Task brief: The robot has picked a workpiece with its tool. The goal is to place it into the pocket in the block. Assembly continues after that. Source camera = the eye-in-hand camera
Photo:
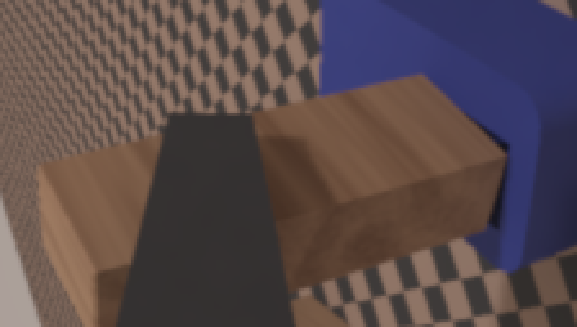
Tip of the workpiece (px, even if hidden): (456, 150)
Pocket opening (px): (458, 154)
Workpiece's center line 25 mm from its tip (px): (316, 188)
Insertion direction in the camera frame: [0.90, -0.27, 0.33]
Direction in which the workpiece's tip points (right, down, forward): [0.91, -0.25, 0.34]
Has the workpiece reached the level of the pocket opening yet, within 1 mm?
Yes
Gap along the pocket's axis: 0 mm
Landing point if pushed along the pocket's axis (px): (458, 149)
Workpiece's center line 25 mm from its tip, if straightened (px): (317, 192)
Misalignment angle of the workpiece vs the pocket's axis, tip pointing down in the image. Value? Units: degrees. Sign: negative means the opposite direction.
1.3
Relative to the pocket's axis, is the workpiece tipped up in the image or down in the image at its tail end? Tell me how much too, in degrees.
Up, 1.3°
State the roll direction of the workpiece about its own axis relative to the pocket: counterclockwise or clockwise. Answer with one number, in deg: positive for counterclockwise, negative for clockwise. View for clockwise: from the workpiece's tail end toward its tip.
-9.6
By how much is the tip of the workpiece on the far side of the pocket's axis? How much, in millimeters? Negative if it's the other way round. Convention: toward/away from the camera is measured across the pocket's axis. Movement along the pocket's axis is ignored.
0
